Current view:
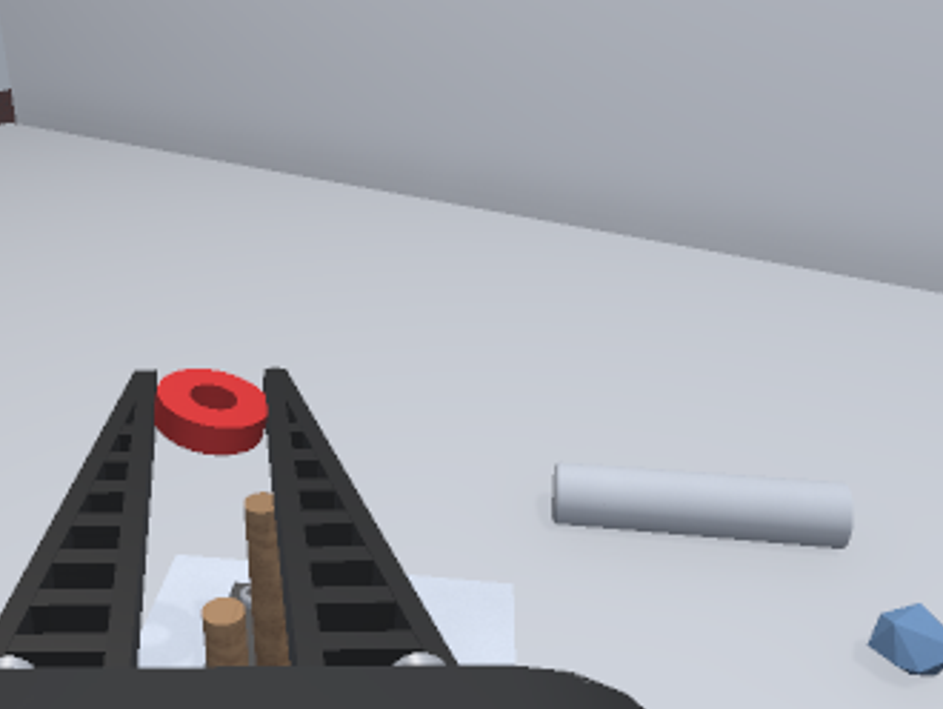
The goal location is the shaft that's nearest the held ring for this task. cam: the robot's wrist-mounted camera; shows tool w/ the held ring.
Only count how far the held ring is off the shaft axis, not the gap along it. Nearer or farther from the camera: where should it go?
nearer

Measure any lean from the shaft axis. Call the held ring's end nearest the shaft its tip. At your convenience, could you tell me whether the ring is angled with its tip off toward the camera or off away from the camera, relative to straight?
Away

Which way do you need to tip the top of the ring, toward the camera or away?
away

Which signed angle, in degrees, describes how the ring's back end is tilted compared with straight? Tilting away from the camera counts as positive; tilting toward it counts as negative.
-3°

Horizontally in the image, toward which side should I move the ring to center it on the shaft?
The right.

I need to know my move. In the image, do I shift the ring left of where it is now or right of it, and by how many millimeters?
Right of it, 7.7 mm

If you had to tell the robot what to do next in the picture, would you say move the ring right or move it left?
I'd say move it right.

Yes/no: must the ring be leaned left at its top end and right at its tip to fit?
yes

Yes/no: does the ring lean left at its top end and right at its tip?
no

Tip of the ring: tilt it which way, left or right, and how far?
14° to the right
